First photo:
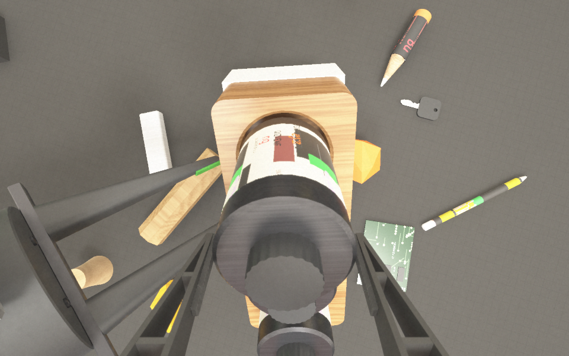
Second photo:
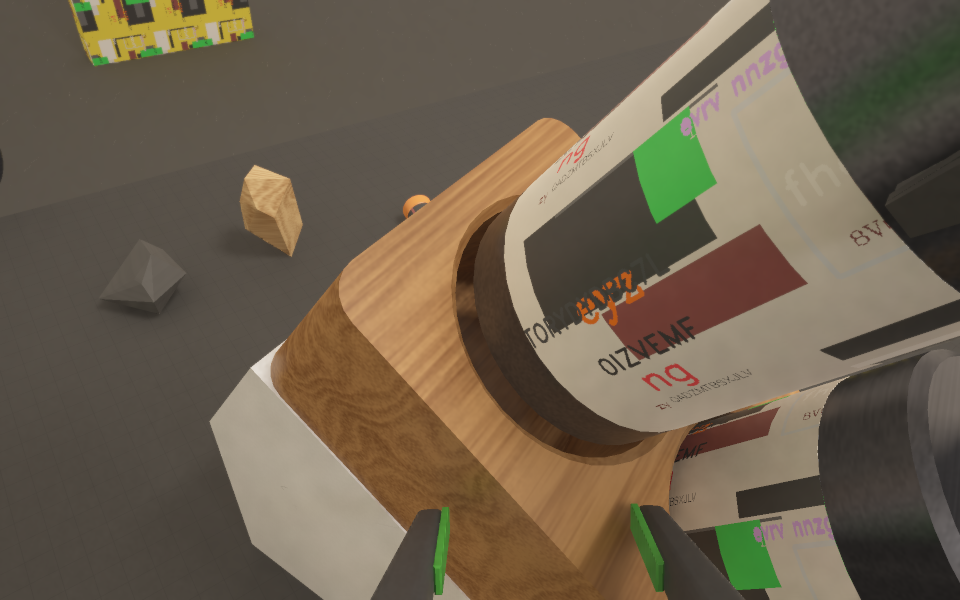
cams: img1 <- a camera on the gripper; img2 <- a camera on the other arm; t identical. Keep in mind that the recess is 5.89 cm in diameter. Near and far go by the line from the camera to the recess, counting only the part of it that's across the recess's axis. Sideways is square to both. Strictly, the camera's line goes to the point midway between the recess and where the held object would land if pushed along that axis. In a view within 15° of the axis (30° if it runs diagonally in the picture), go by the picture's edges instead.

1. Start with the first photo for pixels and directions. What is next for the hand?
It's lined up and straight, so slide it straight in.
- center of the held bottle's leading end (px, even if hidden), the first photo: (284, 158)
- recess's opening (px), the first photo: (284, 158)
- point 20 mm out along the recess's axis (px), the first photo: (284, 173)
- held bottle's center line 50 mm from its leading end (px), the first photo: (284, 204)
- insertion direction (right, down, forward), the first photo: [0.00, -0.50, 0.87]
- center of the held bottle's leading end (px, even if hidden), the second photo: (581, 316)
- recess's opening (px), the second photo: (578, 319)
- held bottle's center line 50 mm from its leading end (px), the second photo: (783, 198)
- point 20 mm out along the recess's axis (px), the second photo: (643, 281)
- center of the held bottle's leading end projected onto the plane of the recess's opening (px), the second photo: (577, 318)
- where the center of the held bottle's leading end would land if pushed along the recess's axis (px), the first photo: (284, 157)
